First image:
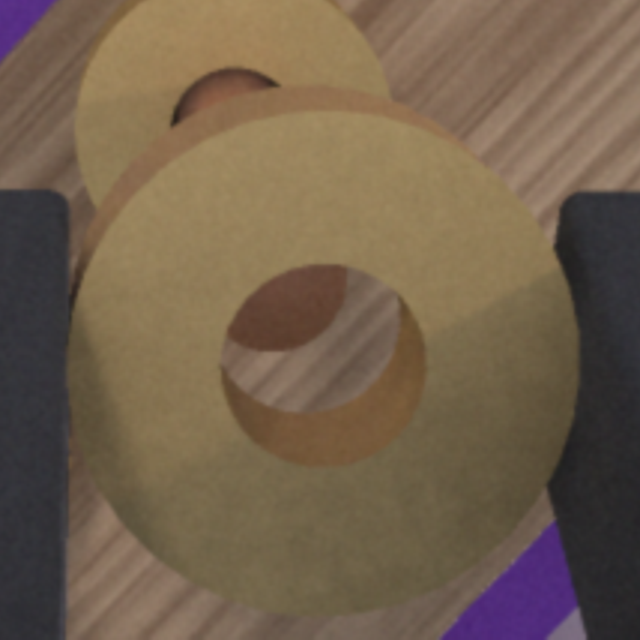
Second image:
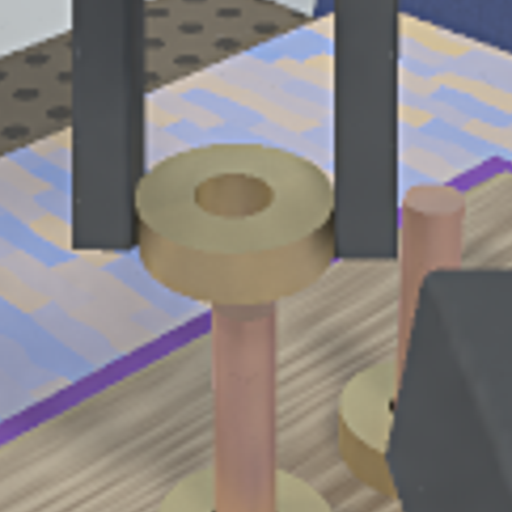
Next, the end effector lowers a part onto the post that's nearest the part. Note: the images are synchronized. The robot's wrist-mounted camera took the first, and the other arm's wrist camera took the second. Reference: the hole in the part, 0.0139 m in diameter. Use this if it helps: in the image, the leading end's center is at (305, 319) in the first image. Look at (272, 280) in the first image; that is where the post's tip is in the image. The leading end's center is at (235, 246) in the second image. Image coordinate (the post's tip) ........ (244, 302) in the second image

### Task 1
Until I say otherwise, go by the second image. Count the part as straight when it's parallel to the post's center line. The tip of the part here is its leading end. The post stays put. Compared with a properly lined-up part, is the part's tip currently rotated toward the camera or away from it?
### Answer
The tip is rotated 2° away from the camera.
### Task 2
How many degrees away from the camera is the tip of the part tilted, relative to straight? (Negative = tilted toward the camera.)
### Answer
2°
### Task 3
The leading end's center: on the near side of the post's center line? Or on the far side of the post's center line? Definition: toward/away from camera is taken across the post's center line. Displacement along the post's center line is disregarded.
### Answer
Near side
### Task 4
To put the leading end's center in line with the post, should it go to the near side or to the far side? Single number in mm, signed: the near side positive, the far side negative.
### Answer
-0.9
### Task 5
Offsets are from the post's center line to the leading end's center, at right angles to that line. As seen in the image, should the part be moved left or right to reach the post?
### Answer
Right
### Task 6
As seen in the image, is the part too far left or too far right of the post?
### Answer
Too far left
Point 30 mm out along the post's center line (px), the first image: (309, 425)
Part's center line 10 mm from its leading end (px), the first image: (321, 361)
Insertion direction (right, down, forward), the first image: [0.00, -0.12, 0.99]
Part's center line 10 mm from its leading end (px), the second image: (233, 199)
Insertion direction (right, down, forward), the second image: [0.08, 0.90, 0.43]
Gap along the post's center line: 12.6 mm
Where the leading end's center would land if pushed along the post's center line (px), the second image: (236, 304)
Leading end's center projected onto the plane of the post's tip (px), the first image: (290, 267)
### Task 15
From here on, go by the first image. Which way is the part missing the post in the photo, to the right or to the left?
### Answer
It's missing it to the right.
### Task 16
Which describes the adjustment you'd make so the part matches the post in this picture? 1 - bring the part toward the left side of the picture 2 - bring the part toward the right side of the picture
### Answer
1
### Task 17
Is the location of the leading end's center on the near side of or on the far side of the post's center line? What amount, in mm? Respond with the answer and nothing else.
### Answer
Near side, 0.6 mm
